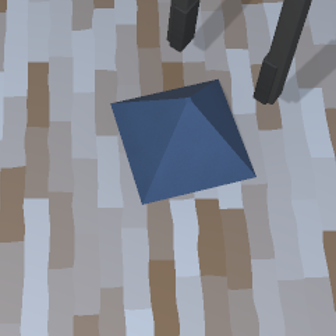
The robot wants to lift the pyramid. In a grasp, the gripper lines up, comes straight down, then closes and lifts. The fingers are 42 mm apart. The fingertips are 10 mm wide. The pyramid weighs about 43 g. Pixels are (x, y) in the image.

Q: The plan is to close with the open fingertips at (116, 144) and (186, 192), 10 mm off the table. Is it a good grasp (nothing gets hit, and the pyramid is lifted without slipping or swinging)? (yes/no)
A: no
